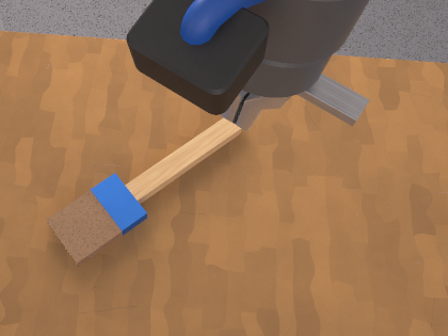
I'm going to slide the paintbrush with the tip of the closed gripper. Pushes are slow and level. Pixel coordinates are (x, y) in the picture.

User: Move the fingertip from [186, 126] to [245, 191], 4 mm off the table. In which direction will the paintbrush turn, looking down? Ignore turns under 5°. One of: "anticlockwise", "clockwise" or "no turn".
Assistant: clockwise
